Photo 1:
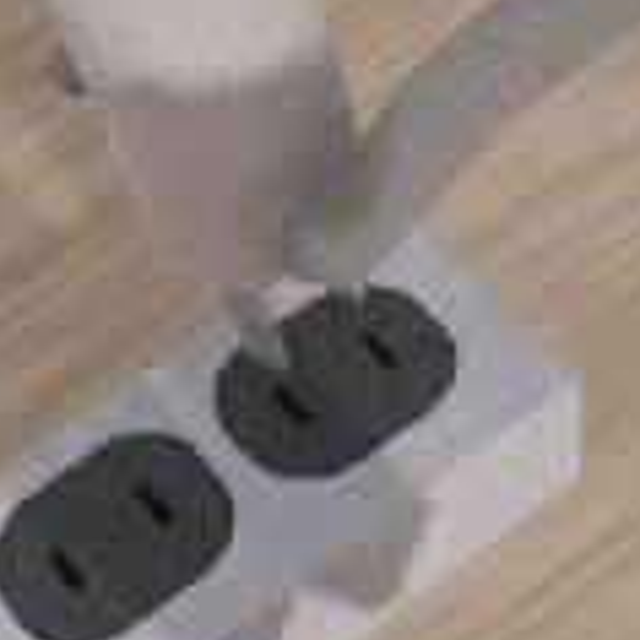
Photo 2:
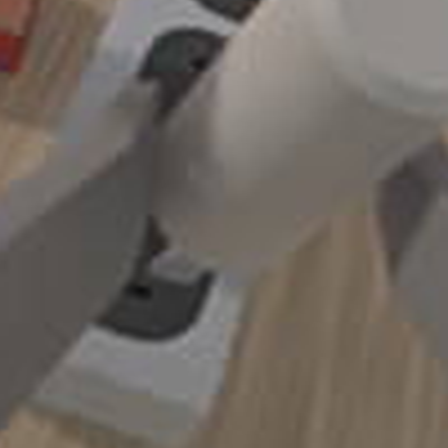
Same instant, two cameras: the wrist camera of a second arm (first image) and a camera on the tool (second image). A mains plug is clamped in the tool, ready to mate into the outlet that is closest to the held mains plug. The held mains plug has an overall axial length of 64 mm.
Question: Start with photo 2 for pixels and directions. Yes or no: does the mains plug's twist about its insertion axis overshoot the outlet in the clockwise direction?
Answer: No
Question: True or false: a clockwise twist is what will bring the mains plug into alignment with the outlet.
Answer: True
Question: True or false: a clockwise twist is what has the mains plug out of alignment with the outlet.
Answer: False
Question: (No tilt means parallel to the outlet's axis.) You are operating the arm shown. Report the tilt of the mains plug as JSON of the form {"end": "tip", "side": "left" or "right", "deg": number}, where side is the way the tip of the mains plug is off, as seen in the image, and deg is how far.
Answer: {"end": "tip", "side": "left", "deg": 11.0}
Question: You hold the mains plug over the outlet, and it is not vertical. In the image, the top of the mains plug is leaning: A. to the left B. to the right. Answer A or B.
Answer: B
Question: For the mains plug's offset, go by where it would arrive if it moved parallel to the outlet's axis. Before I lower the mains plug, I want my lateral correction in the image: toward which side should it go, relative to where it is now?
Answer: The left.
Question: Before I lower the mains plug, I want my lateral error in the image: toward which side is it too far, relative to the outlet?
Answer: The right.
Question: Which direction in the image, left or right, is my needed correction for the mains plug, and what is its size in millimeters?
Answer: Left, 3.3 mm
